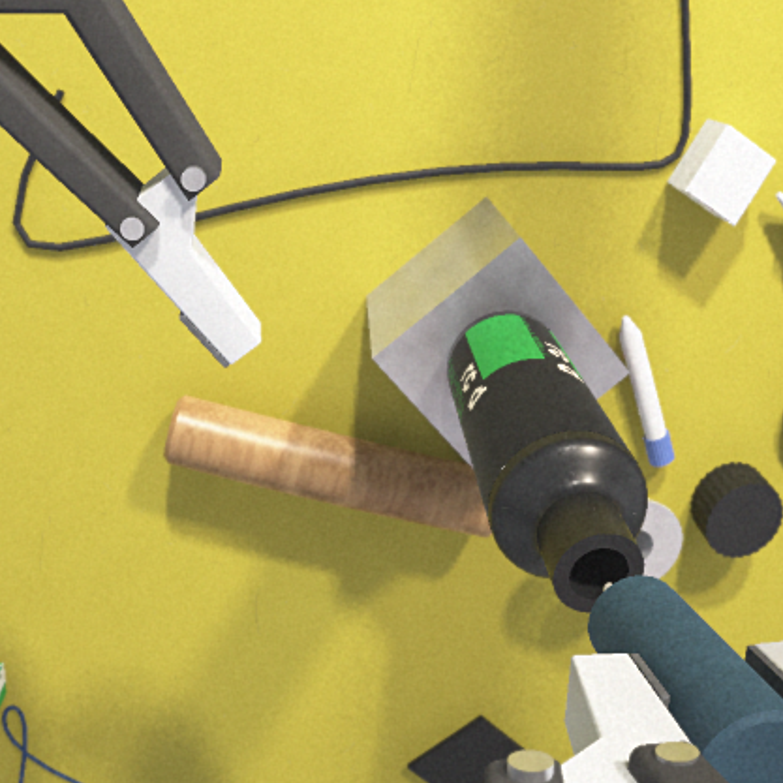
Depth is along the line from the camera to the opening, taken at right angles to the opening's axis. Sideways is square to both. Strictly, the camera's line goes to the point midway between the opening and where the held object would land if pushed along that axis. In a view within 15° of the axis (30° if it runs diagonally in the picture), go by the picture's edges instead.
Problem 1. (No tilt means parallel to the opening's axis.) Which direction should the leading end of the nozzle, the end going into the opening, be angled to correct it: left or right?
right

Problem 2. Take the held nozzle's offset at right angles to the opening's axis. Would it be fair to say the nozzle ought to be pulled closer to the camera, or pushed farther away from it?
pushed

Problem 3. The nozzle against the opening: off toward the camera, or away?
toward the camera

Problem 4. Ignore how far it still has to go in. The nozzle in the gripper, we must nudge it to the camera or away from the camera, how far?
Away from the camera, 1 mm.

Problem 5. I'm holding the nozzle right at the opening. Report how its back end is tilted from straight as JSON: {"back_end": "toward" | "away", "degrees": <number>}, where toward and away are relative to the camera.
{"back_end": "toward", "degrees": 13}

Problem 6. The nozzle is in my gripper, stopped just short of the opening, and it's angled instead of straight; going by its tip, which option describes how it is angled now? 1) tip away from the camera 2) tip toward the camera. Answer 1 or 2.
1

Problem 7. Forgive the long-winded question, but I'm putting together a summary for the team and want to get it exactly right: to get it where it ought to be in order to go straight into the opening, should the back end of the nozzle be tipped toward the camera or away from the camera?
Away
